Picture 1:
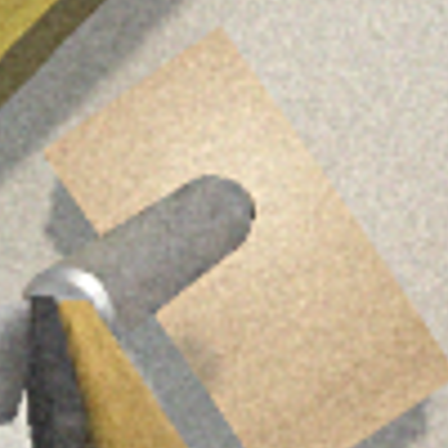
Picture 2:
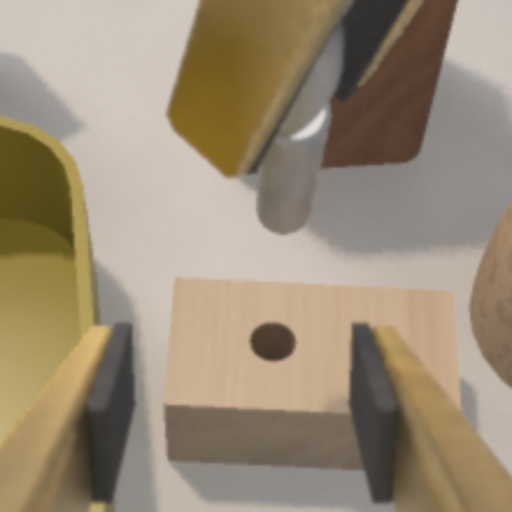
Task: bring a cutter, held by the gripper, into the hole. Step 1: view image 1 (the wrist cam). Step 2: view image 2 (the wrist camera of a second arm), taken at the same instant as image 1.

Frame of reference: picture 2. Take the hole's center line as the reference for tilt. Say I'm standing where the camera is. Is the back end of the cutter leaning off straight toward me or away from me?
Toward
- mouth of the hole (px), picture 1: x=220, y=211
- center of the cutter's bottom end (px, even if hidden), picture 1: x=216, y=213
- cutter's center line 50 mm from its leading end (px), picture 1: x=11, y=354
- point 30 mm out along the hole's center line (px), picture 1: x=217, y=217
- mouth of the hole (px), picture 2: x=272, y=341
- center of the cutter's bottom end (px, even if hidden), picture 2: x=283, y=209
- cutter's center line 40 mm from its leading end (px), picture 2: x=296, y=111
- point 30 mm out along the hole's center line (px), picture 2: x=282, y=246
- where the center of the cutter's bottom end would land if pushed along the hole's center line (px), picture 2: x=270, y=339
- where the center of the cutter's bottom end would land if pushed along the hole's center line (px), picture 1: x=221, y=206
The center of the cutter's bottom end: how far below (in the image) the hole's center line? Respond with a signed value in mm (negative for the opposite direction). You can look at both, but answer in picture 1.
-0.6
